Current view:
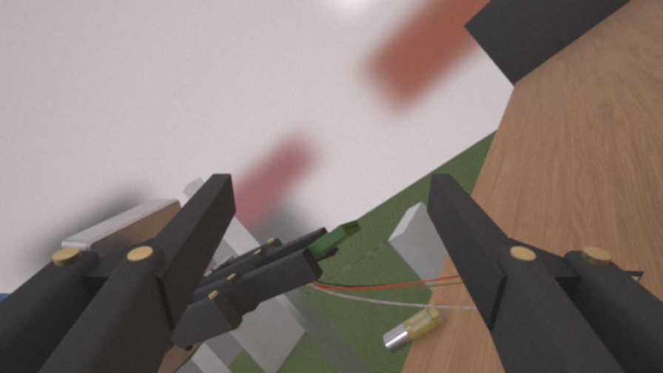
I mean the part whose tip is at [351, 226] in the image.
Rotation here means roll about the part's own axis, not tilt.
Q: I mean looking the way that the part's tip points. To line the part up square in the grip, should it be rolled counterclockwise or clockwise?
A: Clockwise
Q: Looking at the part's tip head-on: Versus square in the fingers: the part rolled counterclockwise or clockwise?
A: Clockwise
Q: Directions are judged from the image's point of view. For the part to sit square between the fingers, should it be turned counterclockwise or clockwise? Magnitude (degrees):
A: Counterclockwise, 18.8 degrees
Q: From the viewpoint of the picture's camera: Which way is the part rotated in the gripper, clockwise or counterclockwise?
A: Clockwise
